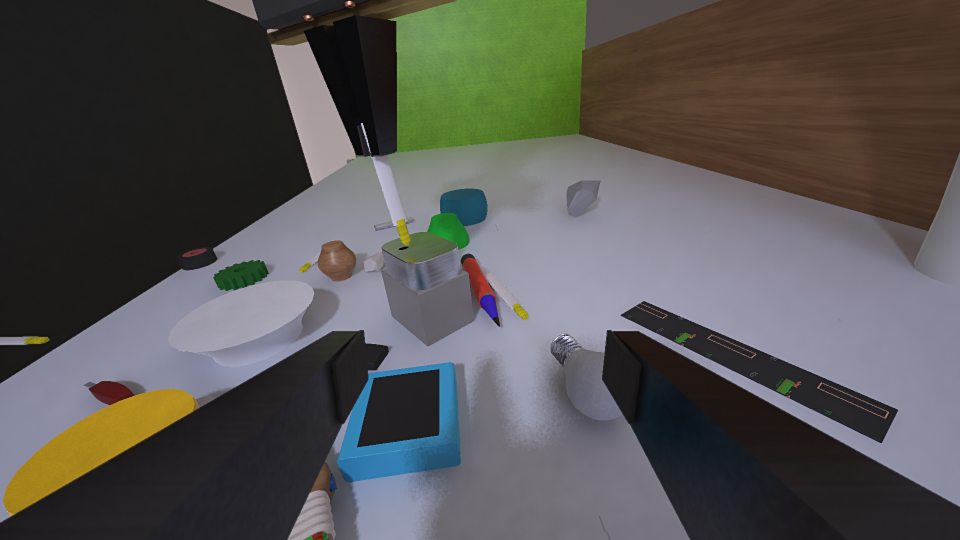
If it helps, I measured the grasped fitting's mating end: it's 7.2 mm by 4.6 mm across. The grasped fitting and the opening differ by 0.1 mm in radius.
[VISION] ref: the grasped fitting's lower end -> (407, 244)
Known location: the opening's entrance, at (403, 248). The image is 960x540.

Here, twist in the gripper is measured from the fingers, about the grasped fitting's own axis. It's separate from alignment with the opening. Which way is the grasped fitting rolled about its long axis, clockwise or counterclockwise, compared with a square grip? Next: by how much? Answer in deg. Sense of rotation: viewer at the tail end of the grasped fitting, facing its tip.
Hard to tell from this view: probably between 41° clockwise and 5° counterclockwise. I'd look again from closer, or from another side.

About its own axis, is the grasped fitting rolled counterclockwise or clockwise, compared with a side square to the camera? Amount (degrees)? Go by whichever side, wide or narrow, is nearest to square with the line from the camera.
Can't tell exactly from this view: somewhere between 12° clockwise and 34° counterclockwise. I'd look again from closer, or from another side.

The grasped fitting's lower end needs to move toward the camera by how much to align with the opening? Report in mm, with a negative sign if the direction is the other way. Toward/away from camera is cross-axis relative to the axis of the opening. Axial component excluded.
-5.4

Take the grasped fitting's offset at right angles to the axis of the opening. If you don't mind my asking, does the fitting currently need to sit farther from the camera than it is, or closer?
farther

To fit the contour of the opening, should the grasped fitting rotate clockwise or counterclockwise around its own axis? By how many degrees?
Can't tell exactly from this view: probably between 6° clockwise and 40° counterclockwise. I'd look again from closer, or from another side.

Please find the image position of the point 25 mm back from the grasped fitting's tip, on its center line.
(396, 211)

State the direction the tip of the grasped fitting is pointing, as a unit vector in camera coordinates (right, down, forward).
[0.19, 0.88, 0.43]

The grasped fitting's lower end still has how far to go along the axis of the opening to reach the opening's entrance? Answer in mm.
4.3 mm

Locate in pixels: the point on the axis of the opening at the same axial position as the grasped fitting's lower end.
(402, 242)

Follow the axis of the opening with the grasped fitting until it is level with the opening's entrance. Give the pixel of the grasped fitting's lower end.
(408, 250)

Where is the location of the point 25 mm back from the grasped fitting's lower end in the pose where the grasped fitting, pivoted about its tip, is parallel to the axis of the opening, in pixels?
(400, 210)

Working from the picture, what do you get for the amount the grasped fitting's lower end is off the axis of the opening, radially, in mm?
6.1
